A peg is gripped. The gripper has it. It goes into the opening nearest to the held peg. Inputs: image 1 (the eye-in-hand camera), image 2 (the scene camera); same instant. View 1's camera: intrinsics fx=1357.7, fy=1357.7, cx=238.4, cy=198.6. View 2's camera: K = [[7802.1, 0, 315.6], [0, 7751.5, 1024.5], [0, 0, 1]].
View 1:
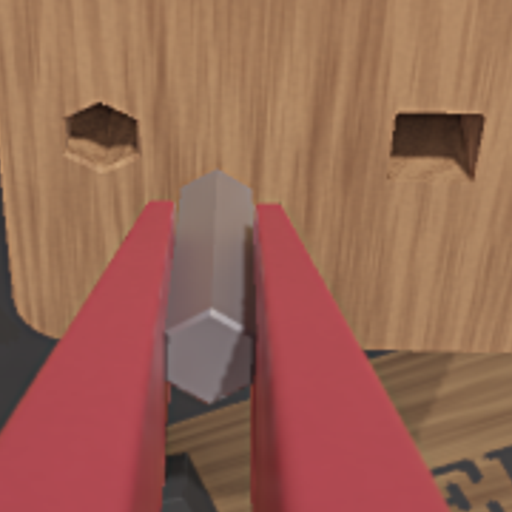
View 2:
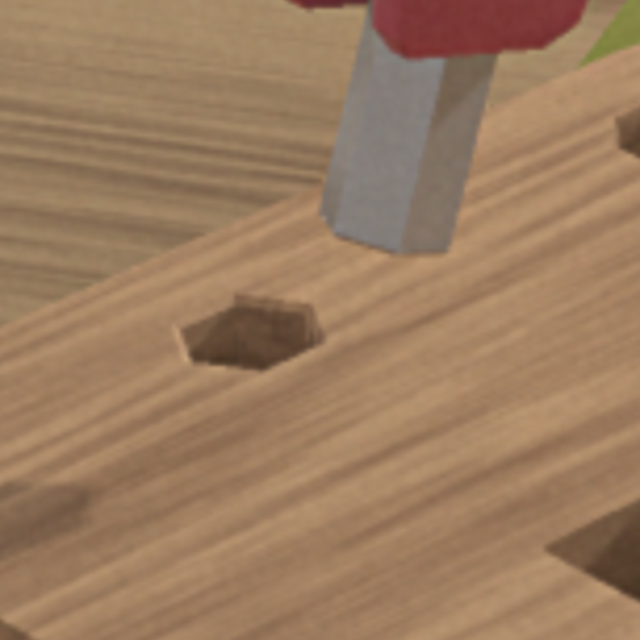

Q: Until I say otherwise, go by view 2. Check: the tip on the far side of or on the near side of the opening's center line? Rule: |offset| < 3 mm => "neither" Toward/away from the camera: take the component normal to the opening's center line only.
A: near side
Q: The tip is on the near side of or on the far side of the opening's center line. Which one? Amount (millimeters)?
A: 8.8 mm to the near side
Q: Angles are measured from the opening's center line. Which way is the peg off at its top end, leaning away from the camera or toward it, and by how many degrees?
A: Away from the camera, 14°
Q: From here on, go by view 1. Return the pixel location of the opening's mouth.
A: (101, 138)
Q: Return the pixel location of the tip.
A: (216, 206)
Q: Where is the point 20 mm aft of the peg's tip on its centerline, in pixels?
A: (212, 289)
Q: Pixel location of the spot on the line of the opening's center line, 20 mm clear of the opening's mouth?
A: (82, 277)
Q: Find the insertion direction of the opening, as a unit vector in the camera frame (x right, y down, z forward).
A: [0.01, -0.64, 0.77]
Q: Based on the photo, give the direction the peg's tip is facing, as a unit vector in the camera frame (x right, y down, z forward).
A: [0.00, -0.32, 0.95]
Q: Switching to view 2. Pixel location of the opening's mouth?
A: (248, 332)
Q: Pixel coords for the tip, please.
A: (382, 238)
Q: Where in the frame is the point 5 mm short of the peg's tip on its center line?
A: (403, 149)
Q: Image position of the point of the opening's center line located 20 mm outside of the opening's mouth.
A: (228, 7)
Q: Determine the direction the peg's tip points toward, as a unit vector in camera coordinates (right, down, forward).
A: [-0.23, 0.91, 0.33]
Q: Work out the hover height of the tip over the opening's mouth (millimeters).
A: 10.2
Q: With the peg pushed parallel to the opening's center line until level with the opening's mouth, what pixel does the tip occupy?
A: (390, 403)
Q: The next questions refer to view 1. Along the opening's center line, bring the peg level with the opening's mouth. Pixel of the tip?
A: (218, 139)
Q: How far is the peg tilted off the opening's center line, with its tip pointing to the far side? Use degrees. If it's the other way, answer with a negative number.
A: 21
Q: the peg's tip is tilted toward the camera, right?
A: no
